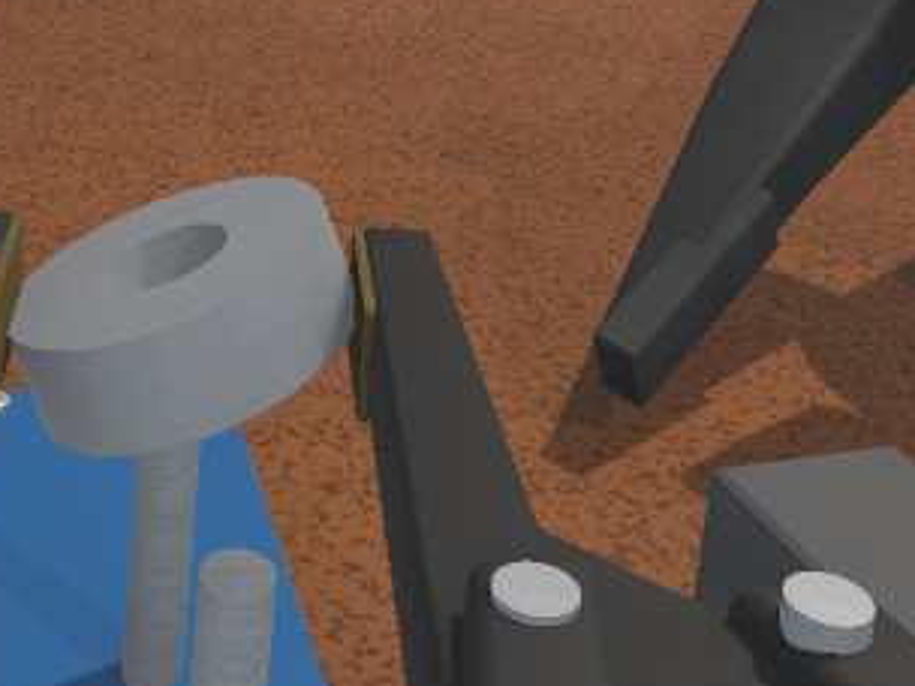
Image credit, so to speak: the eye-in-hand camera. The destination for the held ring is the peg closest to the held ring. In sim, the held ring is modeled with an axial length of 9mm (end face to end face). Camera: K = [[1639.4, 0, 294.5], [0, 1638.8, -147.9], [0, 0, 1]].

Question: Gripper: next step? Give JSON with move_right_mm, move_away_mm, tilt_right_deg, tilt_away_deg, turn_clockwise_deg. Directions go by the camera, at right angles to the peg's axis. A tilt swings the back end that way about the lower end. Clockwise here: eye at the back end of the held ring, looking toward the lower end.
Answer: {"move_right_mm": 4.5, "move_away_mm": 1.1, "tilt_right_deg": 24, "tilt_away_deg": -2, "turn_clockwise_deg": 0}
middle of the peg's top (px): (238, 572)
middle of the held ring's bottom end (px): (202, 357)
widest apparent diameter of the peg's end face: 77 px
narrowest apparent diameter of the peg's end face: 49 px
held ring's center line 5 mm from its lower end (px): (181, 302)
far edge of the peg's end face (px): (239, 548)
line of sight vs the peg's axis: 55°
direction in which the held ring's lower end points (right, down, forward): [0.32, 0.93, 0.16]
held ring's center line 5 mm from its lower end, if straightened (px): (207, 300)
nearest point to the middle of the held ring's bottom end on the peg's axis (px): (257, 355)
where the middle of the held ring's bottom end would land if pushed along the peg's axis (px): (184, 576)
